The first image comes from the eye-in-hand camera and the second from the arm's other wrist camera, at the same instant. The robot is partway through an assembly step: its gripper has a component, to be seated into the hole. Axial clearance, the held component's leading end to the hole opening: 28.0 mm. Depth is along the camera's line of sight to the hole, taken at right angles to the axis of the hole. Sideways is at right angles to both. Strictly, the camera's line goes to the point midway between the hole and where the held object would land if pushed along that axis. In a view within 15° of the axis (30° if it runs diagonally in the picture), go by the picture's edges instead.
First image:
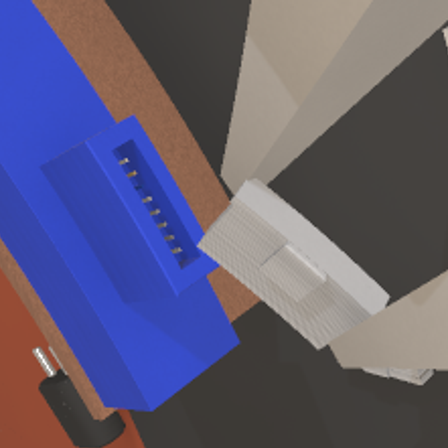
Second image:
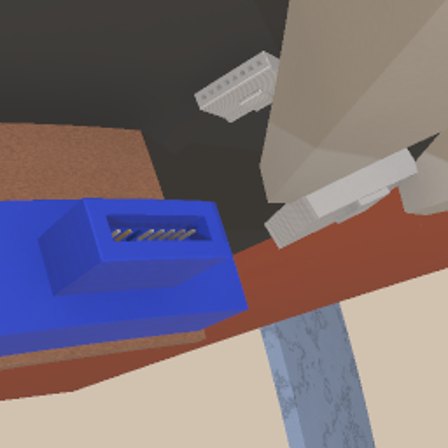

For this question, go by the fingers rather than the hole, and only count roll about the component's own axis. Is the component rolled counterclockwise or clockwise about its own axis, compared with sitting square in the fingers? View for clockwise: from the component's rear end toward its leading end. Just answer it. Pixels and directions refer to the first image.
counterclockwise

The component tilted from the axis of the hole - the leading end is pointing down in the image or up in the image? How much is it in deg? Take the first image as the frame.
20 degrees down

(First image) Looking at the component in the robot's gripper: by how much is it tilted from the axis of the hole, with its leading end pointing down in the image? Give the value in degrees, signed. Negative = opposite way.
20

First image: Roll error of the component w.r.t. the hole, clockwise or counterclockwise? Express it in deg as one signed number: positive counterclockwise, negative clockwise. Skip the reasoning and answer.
15

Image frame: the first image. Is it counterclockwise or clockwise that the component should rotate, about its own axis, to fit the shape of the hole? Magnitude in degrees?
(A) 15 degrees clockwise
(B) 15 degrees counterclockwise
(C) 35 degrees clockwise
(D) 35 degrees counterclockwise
A

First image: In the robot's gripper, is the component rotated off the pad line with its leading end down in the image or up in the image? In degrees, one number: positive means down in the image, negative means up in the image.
0

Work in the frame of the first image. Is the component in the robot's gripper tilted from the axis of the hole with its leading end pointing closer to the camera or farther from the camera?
farther

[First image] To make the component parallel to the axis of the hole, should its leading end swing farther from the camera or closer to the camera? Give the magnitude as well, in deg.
6 degrees closer
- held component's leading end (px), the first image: (265, 287)
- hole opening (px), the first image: (158, 203)
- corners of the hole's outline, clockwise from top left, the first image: (111, 150), (132, 138), (201, 256), (181, 269)
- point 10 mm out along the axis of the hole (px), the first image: (186, 194)
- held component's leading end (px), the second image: (320, 213)
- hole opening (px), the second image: (161, 227)
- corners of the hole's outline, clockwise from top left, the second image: (105, 214), (204, 215), (212, 240), (113, 241)
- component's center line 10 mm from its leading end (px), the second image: (344, 193)
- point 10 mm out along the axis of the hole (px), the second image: (190, 208)
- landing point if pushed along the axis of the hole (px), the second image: (230, 260)
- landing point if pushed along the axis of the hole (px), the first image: (174, 297)

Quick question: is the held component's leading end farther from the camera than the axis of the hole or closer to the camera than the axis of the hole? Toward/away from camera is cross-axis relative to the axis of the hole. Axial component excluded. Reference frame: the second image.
farther

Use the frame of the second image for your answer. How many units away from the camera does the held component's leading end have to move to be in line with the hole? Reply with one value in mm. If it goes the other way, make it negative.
-13
